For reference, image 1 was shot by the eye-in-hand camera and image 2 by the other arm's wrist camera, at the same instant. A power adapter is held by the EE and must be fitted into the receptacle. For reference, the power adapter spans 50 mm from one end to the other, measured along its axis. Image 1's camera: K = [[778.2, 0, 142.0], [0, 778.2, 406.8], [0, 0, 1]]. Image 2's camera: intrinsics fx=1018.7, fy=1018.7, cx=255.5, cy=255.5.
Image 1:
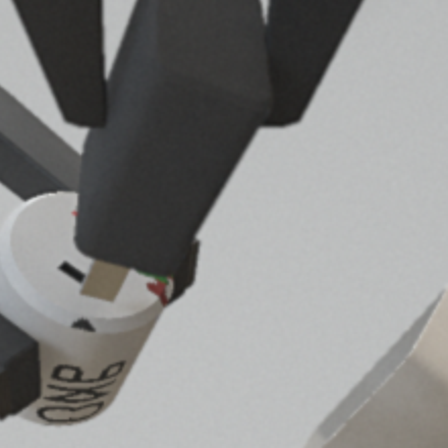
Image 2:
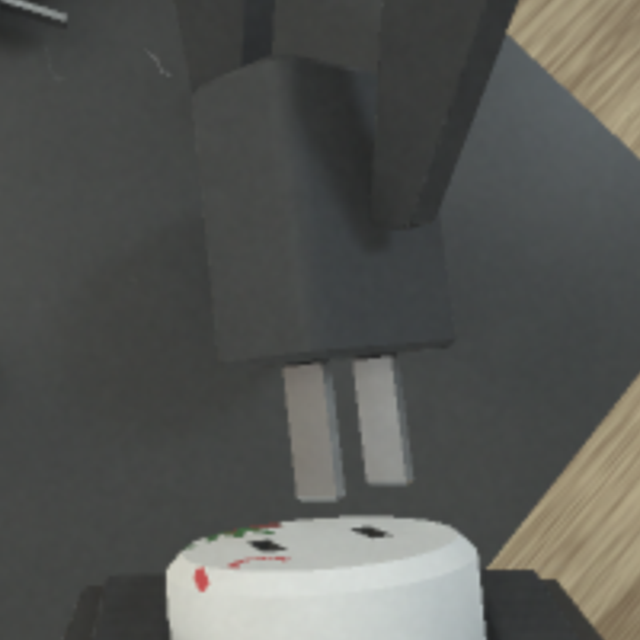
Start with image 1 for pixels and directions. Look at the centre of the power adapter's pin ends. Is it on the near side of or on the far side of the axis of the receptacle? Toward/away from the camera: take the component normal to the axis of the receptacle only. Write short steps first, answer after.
Image 1: leading end at x=98, y=269, receptacle at x=95, y=257
Image 2: leading end at x=356, y=491, receptacle at x=319, y=538
Let g be the gap along the axis, d the offset away from image 1's camera, and s the offset to the right in image 1
s ≈ 1.4 mm
In image 1 it looks -1.9 mm out along the axis: 0.7 g + 0.71 d = -1.9
In image 2 it looks 5.1 mm out along the axis: 0.98 g - 0.1 d + 0.15 s = 5.1
Solving: g = 4.3 mm, d = -6.9 mm
So: Near side
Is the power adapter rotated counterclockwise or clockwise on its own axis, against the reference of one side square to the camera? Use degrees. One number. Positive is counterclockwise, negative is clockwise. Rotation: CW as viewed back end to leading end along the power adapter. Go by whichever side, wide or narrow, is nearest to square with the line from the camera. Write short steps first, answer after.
Across its leading end, its midline runs from x=81, y=265 to x=114, y=274
Square to the camera, that would run from x=82, y=262 to x=113, y=277
So it's rolled about 15° counterclockwise
So: 15
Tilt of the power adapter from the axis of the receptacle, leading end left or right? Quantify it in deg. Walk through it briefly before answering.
Leading end at x=98, y=269
50 mm back along its center line: x=211, y=25
If it were straight, that would be at x=198, y=22
The difference has a component of 12.9 px right
At about 7.7 px/mm, that's 12.9 / 7.7 = 1.7 mm
Its back end leans asin(1.7 / 50) = 2° that way, so its leading end points left
So: Left, 2°
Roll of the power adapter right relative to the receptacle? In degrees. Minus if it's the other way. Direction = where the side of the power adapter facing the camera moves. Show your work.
Across its leading end, its midline runs from x=81, y=265 to x=114, y=274
Matched to the receptacle, that would run from x=83, y=260 to x=112, y=279
So it's rolled about 28° right
So: 28
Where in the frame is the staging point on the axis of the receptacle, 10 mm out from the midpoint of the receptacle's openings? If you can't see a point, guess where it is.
x=109, y=220
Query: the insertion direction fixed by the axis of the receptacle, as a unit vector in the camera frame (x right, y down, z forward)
[-0.31, 0.51, 0.81]
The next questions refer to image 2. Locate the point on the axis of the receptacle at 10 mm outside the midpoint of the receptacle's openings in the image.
x=311, y=450
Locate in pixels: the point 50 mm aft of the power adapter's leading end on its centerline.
x=310, y=88
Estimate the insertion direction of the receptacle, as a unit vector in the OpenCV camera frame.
[0.08, 0.99, -0.10]
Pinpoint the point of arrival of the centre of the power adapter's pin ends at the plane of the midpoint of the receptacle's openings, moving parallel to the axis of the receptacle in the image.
x=360, y=528
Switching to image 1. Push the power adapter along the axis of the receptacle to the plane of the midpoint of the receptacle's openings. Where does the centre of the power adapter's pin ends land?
x=92, y=284
